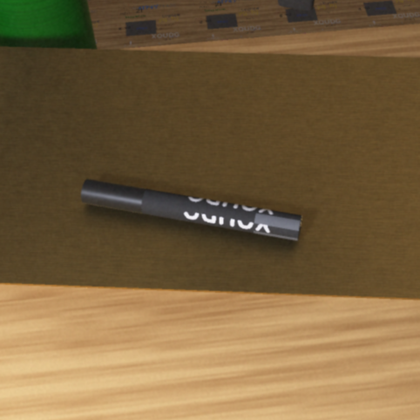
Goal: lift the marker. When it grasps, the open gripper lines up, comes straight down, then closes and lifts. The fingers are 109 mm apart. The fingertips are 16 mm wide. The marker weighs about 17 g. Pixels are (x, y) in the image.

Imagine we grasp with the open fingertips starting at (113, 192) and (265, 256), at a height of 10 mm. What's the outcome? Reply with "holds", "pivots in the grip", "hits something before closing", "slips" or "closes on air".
hits something before closing
